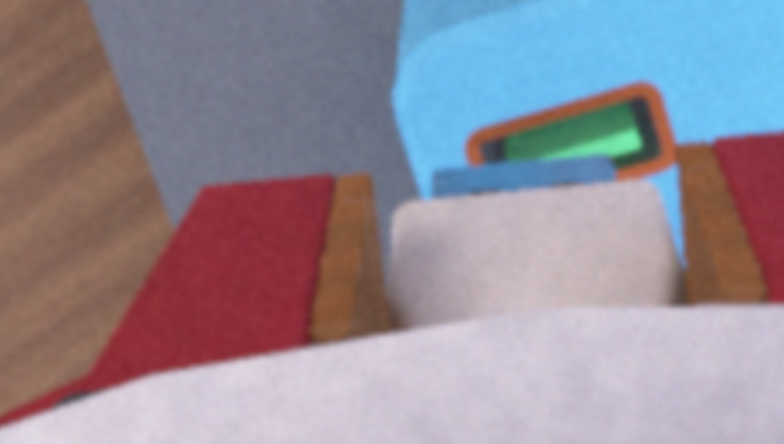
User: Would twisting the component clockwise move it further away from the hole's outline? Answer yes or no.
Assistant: Yes
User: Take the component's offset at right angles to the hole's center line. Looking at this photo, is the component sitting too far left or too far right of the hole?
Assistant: It's sitting too far left.
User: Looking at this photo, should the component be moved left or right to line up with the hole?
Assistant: It should be moved right.
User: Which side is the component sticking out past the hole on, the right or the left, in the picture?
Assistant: left
